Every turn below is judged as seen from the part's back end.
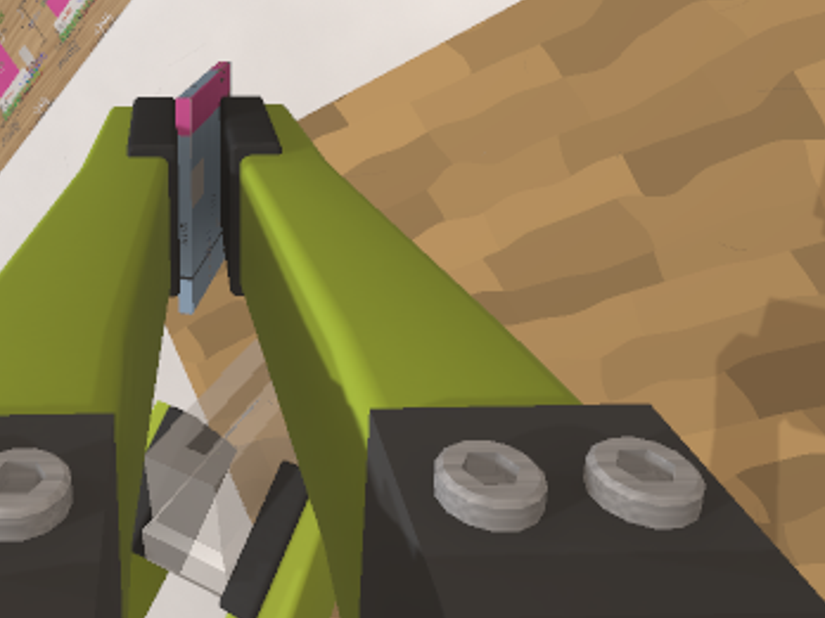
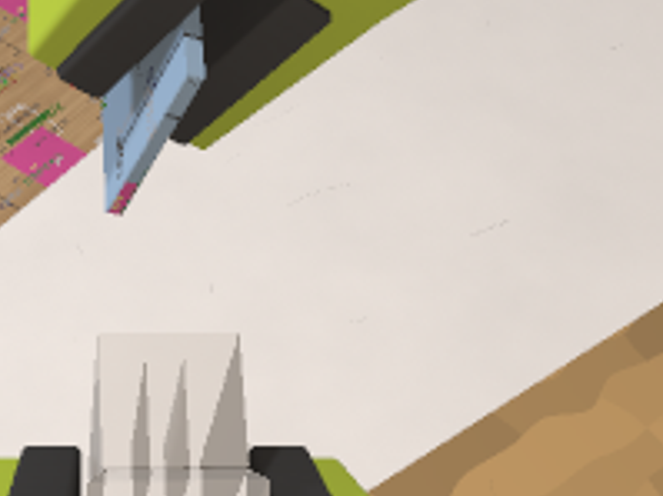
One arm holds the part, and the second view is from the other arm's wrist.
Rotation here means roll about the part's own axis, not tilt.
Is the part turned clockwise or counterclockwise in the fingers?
clockwise

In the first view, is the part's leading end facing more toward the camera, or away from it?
away

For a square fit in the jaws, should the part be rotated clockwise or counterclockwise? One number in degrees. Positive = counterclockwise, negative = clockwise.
17.0
